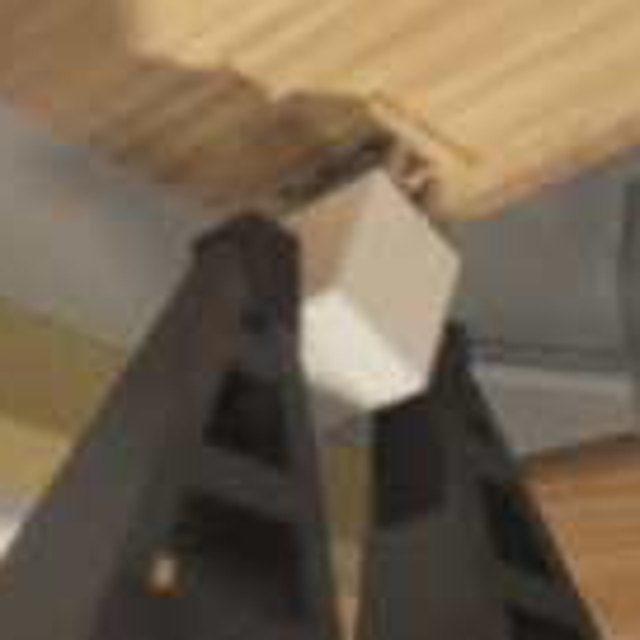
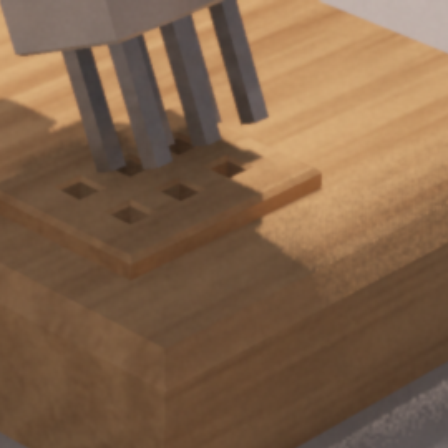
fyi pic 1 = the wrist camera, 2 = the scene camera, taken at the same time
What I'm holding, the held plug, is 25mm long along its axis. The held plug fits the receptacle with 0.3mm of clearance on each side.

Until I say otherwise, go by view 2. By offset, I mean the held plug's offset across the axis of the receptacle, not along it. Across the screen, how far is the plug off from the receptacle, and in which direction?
2.1 mm to the right
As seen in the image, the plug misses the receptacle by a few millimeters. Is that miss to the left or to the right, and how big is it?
To the right, 2.1 mm
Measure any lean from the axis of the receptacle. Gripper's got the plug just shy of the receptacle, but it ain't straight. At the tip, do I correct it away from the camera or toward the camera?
Away
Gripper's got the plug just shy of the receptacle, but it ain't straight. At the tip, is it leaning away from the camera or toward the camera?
Toward
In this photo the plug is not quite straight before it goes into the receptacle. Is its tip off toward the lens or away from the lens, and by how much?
Toward the lens, 17°
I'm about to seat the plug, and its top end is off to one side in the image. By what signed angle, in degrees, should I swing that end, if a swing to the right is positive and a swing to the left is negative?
17°
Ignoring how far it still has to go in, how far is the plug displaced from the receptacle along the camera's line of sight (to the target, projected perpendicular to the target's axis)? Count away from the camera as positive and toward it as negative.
+2.2 mm
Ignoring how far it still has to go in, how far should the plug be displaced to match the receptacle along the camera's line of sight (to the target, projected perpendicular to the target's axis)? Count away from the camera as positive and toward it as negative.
-2.2 mm
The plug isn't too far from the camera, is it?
Yes, it is.
